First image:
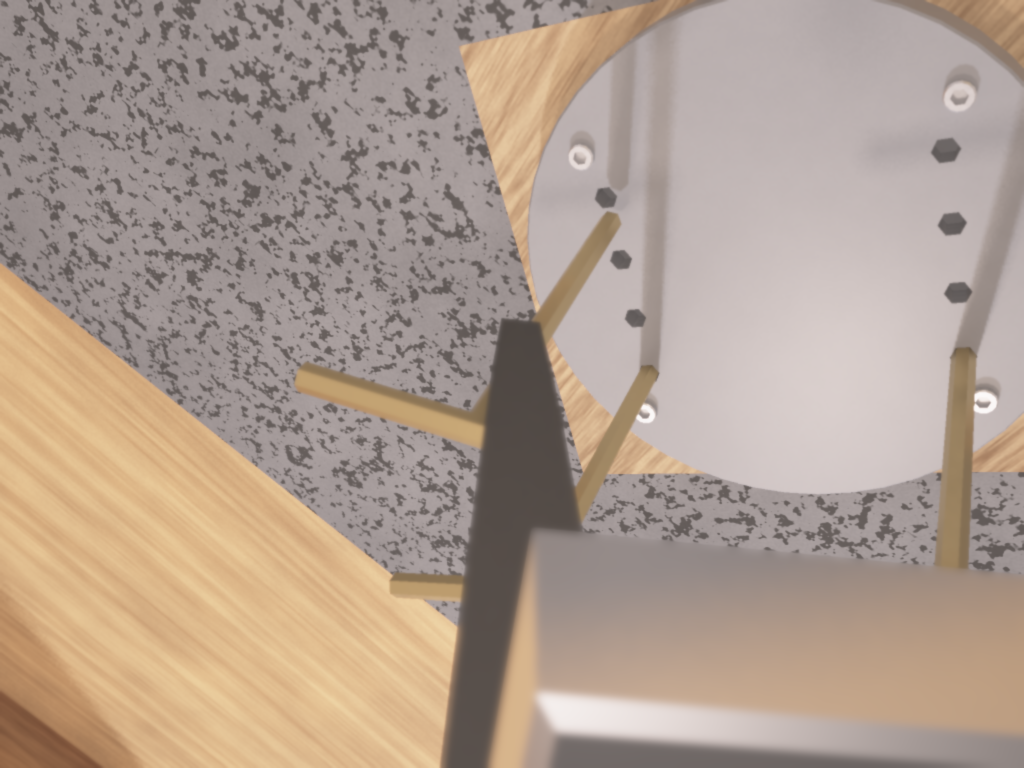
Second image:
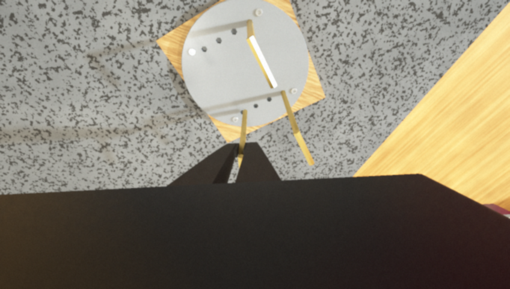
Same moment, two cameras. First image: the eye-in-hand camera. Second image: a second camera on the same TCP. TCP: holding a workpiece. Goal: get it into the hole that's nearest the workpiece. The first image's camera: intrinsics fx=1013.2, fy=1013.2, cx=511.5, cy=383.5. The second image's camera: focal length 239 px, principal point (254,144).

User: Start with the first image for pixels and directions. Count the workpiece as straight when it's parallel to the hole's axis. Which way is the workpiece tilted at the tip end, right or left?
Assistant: Left
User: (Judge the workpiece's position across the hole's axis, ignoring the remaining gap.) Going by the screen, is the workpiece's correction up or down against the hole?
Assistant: The correction is up on the screen.
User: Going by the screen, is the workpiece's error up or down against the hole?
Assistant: The error is down on the screen.
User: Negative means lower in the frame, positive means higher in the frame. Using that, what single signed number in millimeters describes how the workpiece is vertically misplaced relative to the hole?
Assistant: -2.9 mm
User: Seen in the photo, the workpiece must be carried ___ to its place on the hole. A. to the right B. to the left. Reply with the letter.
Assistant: B
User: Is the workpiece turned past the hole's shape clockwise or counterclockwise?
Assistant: clockwise
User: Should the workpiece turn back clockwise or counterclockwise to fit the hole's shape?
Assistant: counterclockwise
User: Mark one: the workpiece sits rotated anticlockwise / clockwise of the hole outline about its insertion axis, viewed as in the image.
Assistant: clockwise
